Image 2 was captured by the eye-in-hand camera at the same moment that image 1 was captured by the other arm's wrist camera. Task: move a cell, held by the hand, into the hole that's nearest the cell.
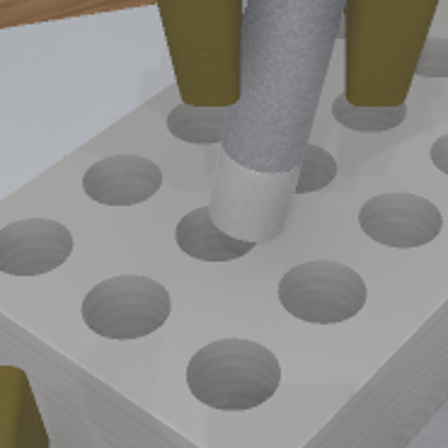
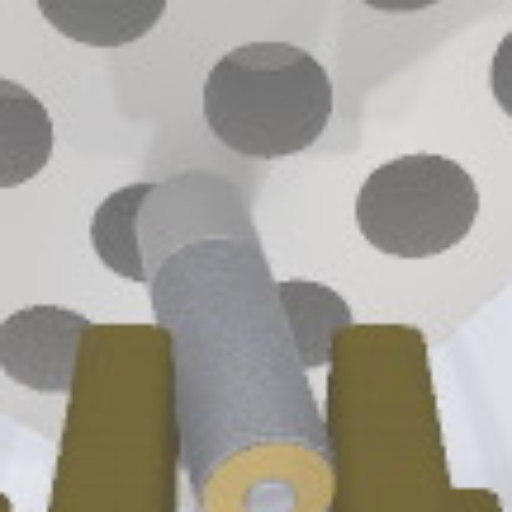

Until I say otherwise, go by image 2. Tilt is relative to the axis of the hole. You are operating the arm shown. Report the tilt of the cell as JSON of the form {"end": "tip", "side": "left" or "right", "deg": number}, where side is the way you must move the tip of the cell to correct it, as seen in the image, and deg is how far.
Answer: {"end": "tip", "side": "right", "deg": 10}
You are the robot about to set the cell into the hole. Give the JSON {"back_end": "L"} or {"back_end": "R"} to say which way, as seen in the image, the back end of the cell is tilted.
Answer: {"back_end": "R"}
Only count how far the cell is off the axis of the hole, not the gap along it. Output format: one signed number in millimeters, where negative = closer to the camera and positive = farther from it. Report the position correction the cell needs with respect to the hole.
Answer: 3.6
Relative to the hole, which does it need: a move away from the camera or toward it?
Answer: away
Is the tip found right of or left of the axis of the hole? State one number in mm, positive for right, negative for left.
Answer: 5.0
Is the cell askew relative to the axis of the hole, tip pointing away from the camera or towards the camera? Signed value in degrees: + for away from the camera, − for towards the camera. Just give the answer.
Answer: 1
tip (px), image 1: (247, 215)
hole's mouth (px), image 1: (217, 232)
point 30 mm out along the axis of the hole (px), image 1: (210, 85)
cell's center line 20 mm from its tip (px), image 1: (268, 122)
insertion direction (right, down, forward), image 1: [0.01, 0.60, 0.80]
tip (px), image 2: (192, 220)
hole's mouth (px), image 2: (151, 235)
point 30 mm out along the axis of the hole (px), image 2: (135, 384)
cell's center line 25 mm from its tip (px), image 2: (225, 339)
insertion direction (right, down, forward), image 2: [0.01, -0.65, 0.76]
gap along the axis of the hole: 1.3 mm
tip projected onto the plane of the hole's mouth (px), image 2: (192, 214)
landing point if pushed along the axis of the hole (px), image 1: (247, 221)
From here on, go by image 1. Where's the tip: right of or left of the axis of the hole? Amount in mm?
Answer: 5.5 mm right
